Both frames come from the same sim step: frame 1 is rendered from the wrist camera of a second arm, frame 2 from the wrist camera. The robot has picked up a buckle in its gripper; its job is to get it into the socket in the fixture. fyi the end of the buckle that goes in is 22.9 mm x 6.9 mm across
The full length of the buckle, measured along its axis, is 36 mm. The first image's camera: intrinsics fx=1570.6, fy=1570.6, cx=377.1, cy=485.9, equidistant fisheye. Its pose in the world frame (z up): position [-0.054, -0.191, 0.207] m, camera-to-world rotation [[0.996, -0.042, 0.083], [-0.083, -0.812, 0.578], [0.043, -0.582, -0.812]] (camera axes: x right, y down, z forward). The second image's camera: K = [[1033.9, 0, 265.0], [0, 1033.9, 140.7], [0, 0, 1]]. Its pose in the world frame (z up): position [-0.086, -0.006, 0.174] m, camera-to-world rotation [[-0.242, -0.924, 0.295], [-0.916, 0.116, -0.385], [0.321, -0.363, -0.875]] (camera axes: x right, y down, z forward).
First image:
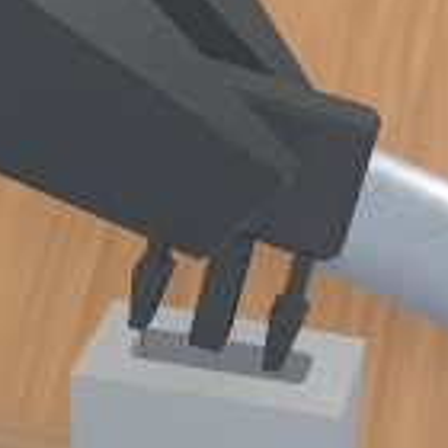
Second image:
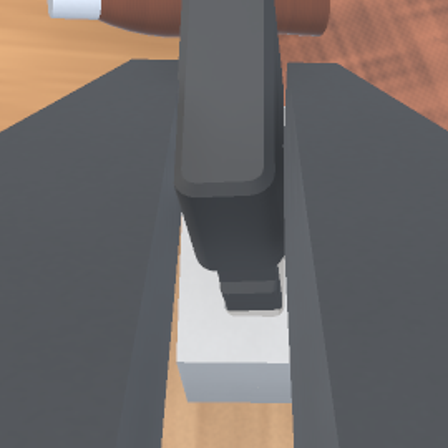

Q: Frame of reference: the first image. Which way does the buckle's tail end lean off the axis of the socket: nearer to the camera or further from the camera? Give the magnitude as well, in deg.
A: 4° further
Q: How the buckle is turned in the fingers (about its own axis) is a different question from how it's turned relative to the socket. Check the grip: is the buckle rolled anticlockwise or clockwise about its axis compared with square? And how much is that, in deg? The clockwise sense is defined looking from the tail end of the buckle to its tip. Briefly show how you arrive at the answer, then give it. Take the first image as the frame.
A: Across its tip, its midline runs from [134, 316] to [283, 362]
Square in the fingers, that would run from [134, 316] to [283, 362]
So it's rolled about 0°
Answer: 0°
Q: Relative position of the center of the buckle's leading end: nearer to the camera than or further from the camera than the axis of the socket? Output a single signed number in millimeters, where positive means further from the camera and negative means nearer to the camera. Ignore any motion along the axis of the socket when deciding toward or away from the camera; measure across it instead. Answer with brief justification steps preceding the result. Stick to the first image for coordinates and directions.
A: The first image: tip at [208, 339], socket at [221, 355]
The second image: tip at [254, 236], socket at [255, 227]
Let g be the gap along the axis, d the offset away from the first image's camera, and s the offset to the right in the first image
s ≈ -1.8 mm
In the first image it looks 2.1 mm out along the axis: 0.84 g + 0.54 d = 2.1
In the second image it looks 0.0 mm across the axis (right is positive): -0.96 d - 0.27 s = 0.0
Solving: g = 2.2 mm, d = 0.5 mm
Answer: 0.5
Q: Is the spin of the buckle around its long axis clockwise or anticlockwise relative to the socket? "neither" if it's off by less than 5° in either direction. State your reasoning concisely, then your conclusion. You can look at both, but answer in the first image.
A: Across its tip, its midline runs from [134, 316] to [283, 362]
Matched to the socket, that would run from [134, 315] to [283, 362]
So it's rolled about 1° anticlockwise
Answer: neither
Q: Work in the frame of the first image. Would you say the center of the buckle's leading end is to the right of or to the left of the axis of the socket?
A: left
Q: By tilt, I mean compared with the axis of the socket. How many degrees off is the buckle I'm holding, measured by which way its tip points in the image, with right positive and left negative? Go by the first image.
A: -11°
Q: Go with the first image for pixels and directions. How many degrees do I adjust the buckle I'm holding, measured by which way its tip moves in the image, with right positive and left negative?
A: 11°
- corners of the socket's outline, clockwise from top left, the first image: [143, 326], [315, 354], [303, 385], [126, 356]
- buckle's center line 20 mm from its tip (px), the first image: [244, 202]
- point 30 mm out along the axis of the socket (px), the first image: [231, 149]
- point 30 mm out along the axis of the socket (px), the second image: [260, 140]
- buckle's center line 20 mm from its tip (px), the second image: [239, 156]
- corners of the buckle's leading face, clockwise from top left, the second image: [229, 169], [280, 167], [282, 309], [227, 311]
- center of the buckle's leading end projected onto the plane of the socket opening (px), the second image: [254, 241]
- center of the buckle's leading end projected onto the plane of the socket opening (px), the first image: [208, 352]
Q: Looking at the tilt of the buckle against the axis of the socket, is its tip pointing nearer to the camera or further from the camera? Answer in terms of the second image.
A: nearer
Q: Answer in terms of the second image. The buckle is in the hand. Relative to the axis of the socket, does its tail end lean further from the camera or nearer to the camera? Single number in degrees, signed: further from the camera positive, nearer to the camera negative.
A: 9
